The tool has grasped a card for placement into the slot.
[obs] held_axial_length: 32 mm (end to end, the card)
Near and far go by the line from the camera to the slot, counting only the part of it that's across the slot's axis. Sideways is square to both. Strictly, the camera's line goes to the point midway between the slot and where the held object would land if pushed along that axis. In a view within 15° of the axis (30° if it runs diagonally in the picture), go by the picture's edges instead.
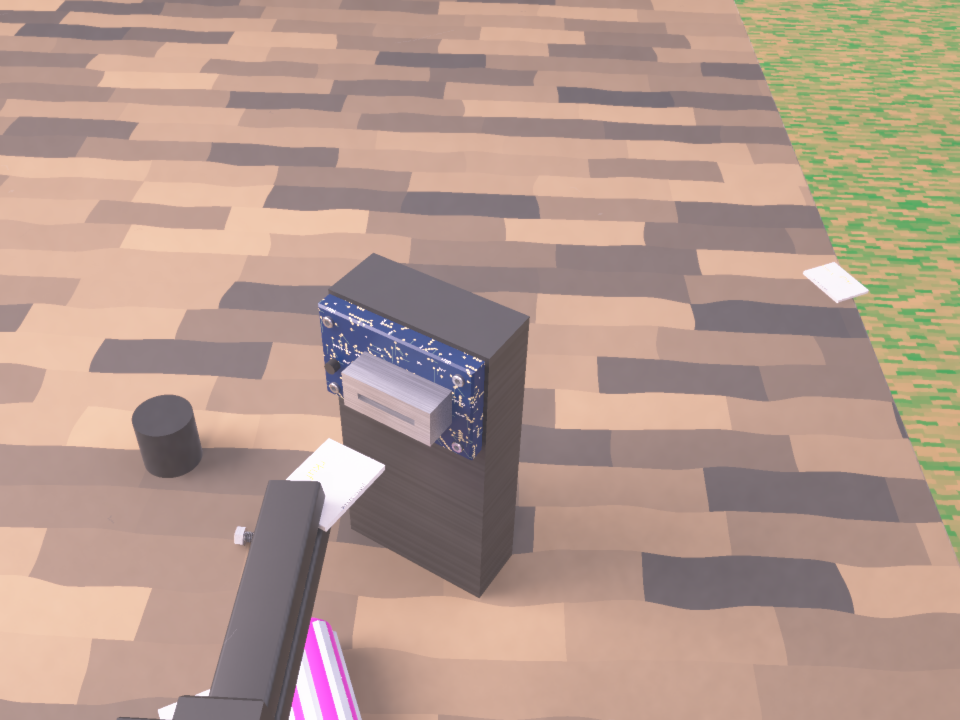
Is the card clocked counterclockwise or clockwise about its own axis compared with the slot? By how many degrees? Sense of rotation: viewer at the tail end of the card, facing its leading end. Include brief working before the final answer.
Across its leading end, its midline runs from (329, 440) to (385, 467)
Matched to the slot, that would run from (329, 439) to (385, 467)
So it's rolled about 2° counterclockwise
Final answer: 2° counterclockwise

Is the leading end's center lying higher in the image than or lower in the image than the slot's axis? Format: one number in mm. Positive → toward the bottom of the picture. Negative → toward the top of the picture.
3.9
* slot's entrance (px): (385, 409)
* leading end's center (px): (357, 453)
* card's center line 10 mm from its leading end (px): (338, 471)
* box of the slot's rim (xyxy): [357, 392, 414, 425]
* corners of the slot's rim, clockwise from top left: (357, 392), (414, 420), (414, 425), (357, 398)
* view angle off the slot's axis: 56°
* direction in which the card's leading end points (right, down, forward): [0.53, -0.55, 0.64]
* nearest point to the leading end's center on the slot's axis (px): (349, 444)
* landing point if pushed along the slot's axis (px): (392, 417)
